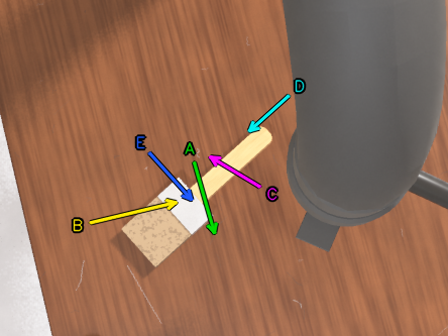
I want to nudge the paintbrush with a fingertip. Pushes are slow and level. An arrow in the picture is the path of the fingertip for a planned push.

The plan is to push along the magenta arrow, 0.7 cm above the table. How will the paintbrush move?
It slides, and turns counterclockwise by about 25° (seen from above).
